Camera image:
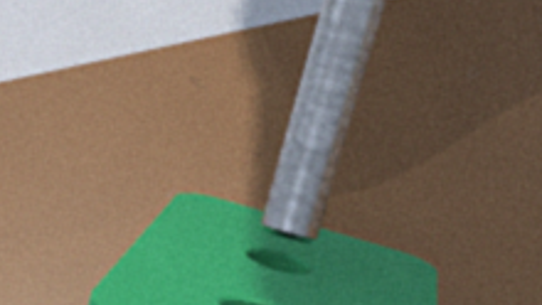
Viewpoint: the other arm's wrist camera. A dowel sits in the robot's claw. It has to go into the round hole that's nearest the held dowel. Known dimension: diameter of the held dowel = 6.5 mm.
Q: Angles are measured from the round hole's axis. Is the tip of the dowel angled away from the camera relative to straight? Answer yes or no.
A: no
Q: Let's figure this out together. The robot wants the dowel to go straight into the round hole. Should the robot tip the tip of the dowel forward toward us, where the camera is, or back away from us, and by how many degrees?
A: Back away from us, 14 degrees.
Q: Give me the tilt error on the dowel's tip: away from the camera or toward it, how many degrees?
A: Toward the camera, 14°
